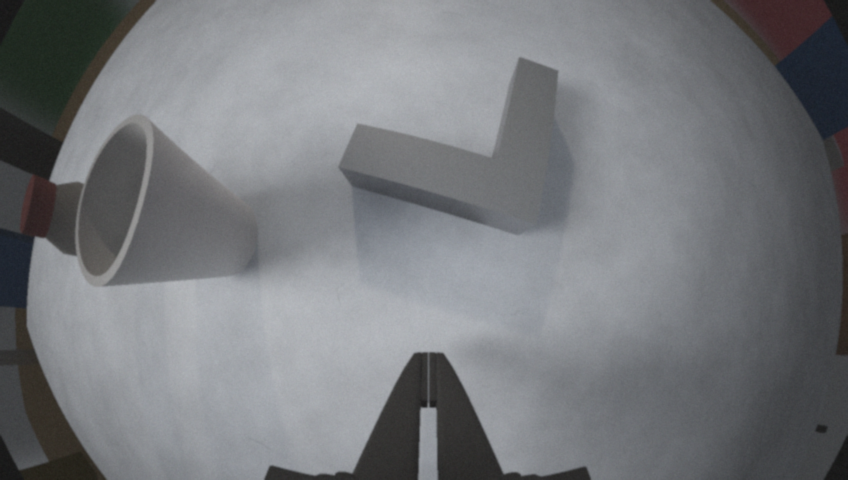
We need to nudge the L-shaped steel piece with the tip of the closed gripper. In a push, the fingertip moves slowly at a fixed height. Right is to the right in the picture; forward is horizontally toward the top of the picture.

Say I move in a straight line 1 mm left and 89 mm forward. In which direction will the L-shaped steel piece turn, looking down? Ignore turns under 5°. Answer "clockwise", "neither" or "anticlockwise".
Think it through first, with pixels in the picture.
The push goes from (428, 356) to (426, 146).
In the picture, it goes mostly up.
The center of mass is at (481, 151).
The push's line passes left of the center of mass.
Pushing up, left of the center of mass, turns it clockwise.
Answer: clockwise
